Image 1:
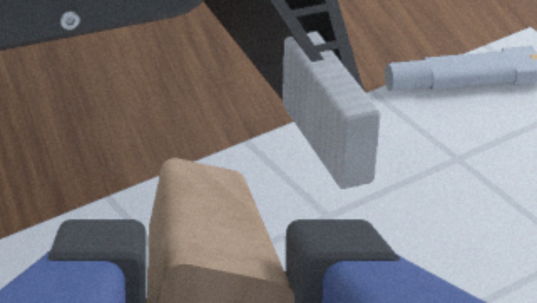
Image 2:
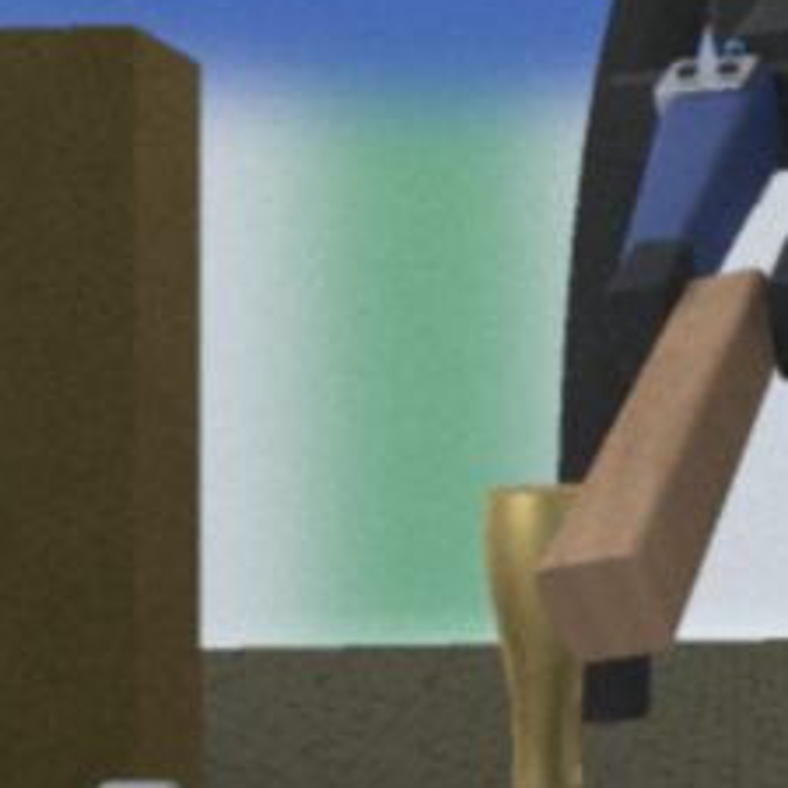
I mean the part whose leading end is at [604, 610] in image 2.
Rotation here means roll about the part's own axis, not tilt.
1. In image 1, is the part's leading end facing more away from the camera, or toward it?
Away
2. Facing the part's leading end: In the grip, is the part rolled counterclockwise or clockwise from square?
Counterclockwise
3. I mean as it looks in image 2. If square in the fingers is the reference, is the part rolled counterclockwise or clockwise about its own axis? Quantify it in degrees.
Counterclockwise, 12 degrees
